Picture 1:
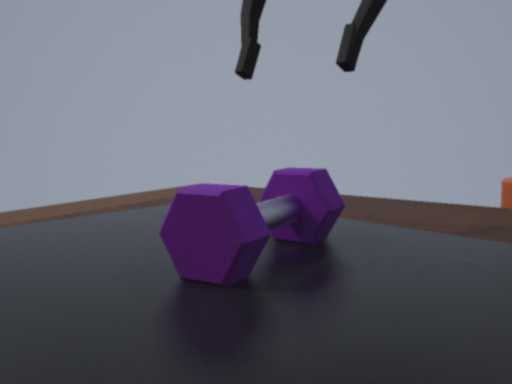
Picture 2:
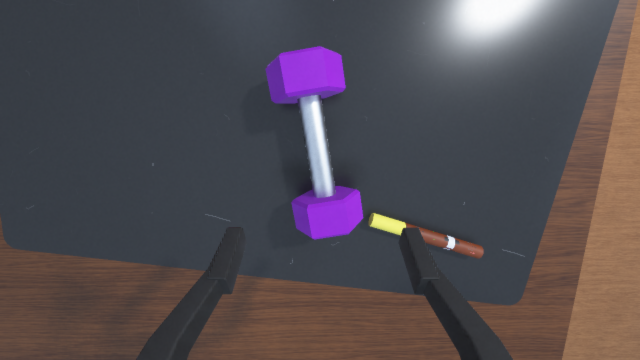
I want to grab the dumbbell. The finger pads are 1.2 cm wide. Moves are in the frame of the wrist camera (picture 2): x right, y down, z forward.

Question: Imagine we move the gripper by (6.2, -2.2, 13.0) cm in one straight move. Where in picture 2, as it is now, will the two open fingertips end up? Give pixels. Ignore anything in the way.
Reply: (334, 190) and (418, 191)

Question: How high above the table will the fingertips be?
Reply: 1.6 cm

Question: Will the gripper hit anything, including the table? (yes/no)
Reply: yes
